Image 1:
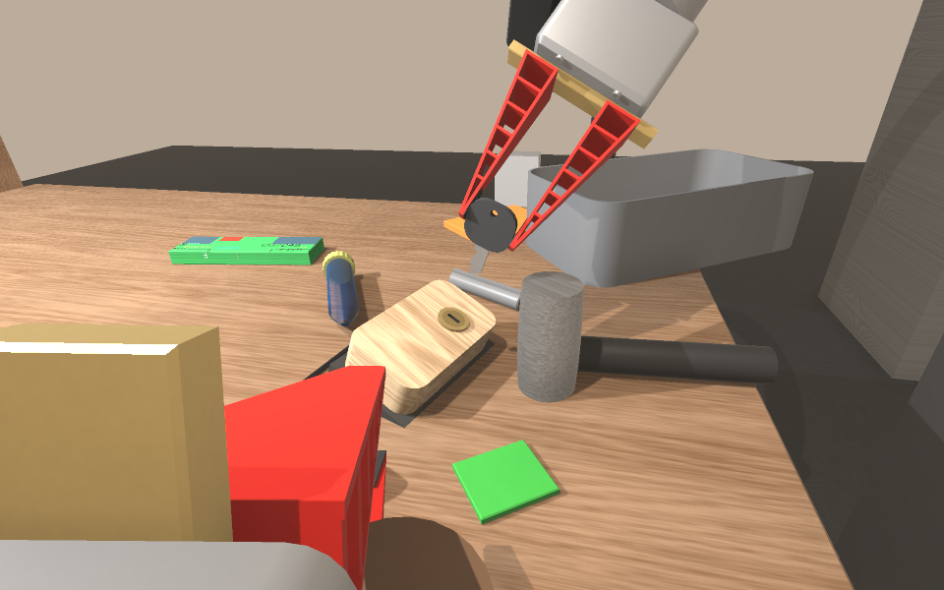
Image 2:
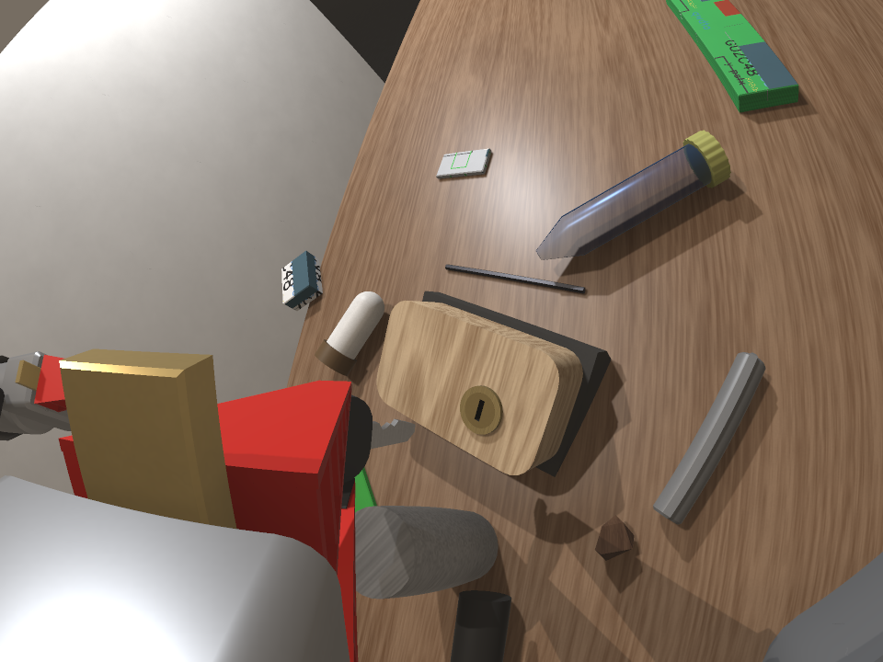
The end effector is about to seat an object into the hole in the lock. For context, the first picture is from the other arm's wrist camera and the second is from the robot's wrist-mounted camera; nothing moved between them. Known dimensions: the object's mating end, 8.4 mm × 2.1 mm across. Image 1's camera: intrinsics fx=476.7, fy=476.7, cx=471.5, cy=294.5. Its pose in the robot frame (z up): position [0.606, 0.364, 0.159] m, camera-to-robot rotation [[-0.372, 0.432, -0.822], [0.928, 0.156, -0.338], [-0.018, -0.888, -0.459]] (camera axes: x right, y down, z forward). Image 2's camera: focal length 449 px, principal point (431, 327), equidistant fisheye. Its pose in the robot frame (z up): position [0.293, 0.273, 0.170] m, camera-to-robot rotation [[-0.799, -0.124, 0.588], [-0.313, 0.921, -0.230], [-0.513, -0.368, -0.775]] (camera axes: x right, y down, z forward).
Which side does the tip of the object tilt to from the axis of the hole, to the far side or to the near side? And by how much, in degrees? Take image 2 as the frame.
2° to the near side
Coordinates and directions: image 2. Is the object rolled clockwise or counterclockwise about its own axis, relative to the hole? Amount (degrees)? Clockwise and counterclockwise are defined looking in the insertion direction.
10° counterclockwise
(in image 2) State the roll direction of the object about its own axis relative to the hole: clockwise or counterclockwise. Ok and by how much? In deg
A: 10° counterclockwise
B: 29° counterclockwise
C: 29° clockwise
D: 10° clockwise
A
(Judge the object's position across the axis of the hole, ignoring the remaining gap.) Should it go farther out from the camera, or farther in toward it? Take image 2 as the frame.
Farther in toward the camera, 0.8 mm.
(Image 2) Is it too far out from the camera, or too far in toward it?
Too far out from the camera, 0.8 mm.
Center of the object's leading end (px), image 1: (473, 272)
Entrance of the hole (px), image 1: (453, 318)
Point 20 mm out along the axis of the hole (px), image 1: (463, 294)
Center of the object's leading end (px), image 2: (412, 427)
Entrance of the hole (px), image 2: (479, 410)
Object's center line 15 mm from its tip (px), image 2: (378, 433)
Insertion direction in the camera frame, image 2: [0.65, 0.00, 0.76]
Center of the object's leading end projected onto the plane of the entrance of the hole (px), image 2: (477, 410)
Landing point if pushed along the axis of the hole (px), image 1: (453, 319)
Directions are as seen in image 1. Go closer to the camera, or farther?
Farther.
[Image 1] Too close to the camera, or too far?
Too close.
